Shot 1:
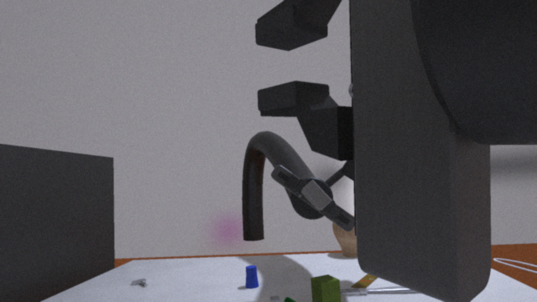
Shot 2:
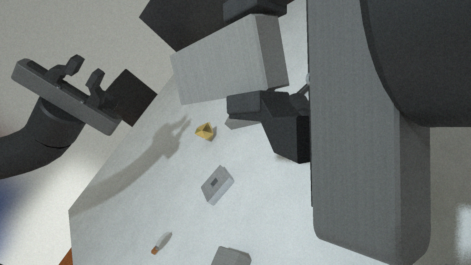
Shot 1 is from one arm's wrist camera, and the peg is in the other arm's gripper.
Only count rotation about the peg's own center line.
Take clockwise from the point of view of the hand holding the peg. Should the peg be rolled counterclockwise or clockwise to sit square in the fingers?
clockwise
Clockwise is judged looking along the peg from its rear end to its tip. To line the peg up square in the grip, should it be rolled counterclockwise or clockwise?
clockwise
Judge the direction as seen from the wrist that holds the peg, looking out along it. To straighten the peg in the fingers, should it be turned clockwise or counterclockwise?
clockwise
